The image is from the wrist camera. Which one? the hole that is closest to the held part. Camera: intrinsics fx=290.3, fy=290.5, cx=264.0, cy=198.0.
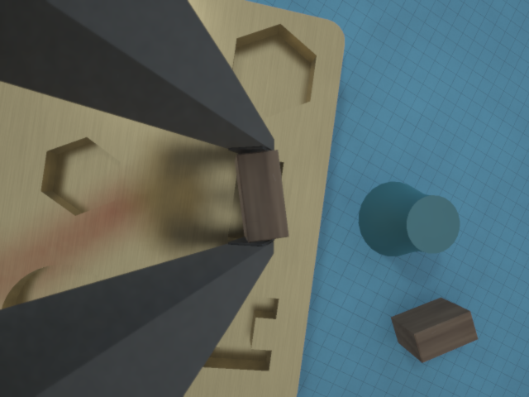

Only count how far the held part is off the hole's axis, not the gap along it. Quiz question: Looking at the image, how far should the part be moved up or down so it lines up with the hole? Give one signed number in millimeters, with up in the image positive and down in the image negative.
-2.2 mm
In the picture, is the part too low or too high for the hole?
It's too high in the picture.
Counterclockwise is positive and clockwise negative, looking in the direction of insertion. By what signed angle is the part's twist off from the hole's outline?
+15°
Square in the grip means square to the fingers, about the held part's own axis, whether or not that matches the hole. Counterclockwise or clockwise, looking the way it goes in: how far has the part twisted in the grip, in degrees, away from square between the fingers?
counterclockwise, 8 degrees
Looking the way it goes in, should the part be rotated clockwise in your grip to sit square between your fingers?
Yes
